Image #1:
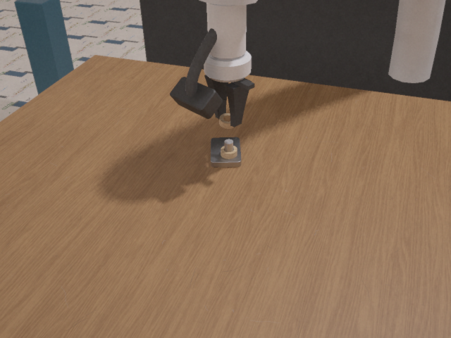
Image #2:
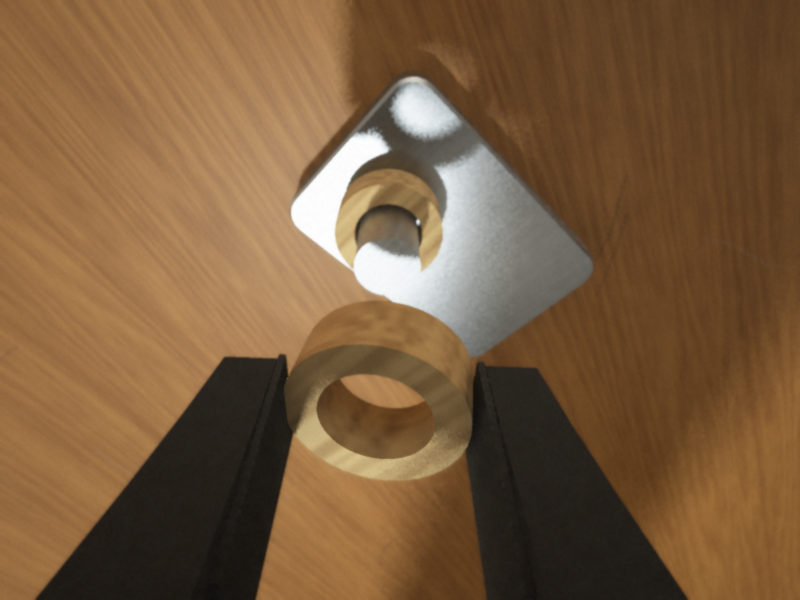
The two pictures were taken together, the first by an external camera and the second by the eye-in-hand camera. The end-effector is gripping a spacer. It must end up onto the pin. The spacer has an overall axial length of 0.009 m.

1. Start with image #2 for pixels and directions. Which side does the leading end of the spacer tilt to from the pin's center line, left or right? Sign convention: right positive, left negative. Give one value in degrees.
9

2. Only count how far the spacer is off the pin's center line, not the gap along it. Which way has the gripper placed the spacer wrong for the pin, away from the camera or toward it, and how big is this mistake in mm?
Toward the camera, 1 mm.
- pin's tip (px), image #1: (228, 141)
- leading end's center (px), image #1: (227, 123)
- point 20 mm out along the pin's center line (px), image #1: (228, 129)
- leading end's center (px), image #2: (387, 370)
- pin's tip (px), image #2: (387, 267)
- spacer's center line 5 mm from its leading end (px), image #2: (380, 396)
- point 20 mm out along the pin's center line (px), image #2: (385, 335)
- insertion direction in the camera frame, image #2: [0.01, -0.56, 0.83]
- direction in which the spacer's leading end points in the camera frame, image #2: [0.16, -0.54, 0.83]
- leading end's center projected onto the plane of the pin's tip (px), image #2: (389, 261)
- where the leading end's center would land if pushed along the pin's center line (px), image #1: (227, 141)

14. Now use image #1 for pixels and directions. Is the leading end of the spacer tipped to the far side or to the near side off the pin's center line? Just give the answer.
far side

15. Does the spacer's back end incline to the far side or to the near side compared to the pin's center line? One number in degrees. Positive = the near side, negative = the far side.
7

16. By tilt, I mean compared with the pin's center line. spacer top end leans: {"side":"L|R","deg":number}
{"side":"R","deg":5}

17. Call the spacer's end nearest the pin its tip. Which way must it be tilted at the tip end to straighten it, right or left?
right
